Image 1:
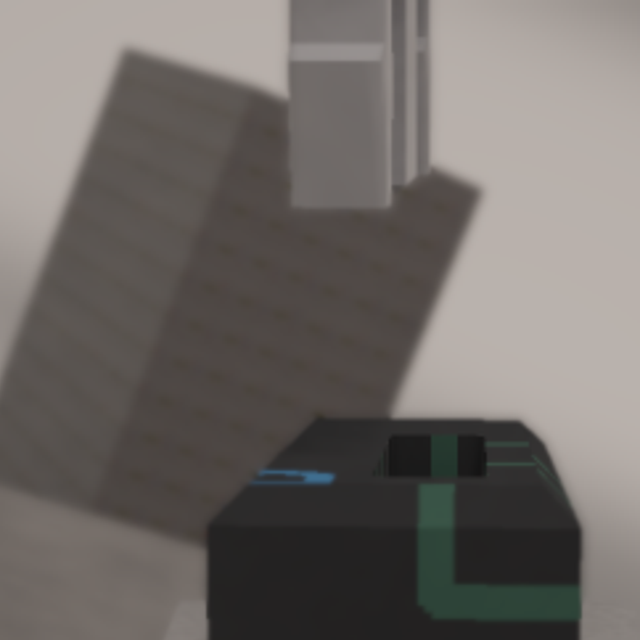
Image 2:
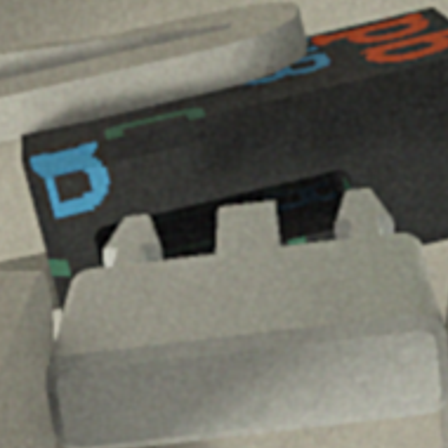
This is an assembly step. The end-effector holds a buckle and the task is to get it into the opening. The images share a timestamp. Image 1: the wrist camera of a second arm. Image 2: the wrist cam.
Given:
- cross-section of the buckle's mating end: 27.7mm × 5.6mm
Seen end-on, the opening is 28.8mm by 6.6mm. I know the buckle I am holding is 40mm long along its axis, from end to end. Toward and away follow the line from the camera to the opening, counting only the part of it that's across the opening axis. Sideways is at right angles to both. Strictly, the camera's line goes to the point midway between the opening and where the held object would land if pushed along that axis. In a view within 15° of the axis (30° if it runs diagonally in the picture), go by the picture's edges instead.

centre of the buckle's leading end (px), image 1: (367,188)
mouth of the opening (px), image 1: (434,453)
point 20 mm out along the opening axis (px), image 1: (437,131)
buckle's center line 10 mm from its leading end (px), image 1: (366,22)
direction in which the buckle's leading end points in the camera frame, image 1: [0.00, 0.95, 0.31]
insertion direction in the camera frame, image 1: [-0.01, 0.98, 0.18]
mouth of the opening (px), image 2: (227,226)
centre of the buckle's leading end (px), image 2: (250,229)
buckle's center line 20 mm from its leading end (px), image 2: (249,299)
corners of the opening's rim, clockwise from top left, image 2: (91,228), (348,167), (359,223), (106,285)
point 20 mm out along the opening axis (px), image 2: (250,283)
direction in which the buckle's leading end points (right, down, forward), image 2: [-0.02, -0.36, 0.93]
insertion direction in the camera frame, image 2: [-0.15, -0.34, 0.93]
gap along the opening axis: 1.7 cm
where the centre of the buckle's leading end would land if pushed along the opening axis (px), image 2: (231,185)
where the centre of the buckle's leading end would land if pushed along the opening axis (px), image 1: (366,451)
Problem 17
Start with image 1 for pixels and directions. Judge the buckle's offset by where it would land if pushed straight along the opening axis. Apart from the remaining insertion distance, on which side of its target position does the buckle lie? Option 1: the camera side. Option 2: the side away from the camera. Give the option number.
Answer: 2
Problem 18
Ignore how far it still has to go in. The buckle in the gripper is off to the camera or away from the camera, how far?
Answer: Away from the camera, 2 mm.
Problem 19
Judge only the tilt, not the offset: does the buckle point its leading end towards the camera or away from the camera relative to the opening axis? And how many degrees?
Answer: 7° away
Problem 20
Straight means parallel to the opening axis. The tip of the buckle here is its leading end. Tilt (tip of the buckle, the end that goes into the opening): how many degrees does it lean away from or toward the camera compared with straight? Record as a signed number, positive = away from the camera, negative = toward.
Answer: 7°
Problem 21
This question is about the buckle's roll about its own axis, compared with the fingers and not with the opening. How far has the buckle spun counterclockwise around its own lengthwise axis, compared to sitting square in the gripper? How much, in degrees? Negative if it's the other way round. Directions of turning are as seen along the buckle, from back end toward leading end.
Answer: 8
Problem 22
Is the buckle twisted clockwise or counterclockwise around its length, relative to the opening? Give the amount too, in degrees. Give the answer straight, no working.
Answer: 5° clockwise
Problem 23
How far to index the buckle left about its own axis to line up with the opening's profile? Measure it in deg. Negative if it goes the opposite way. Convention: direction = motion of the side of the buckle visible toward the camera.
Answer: -5
